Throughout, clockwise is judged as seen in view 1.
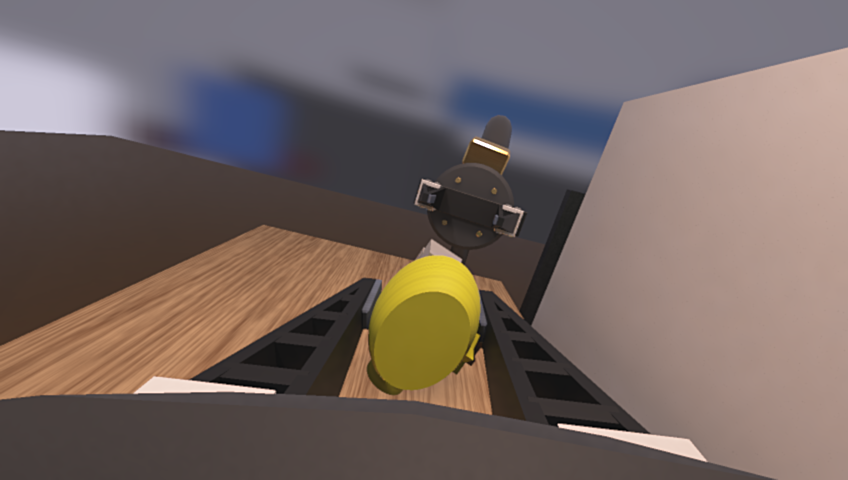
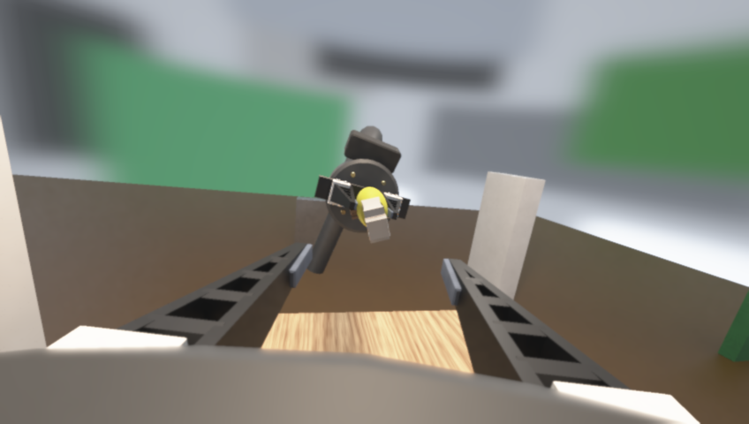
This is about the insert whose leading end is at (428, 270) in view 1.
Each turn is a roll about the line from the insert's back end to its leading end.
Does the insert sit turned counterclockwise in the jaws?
No
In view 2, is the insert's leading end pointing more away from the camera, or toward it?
Toward
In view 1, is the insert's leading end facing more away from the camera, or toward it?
Away
